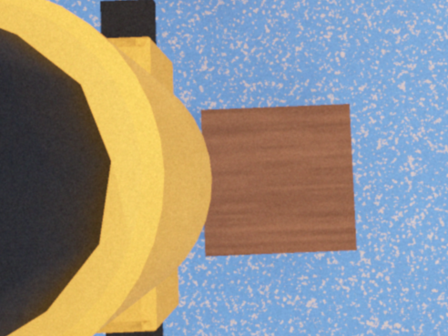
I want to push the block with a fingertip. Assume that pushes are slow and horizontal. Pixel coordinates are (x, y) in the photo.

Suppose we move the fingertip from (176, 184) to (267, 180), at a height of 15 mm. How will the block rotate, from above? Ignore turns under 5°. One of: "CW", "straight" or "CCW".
straight
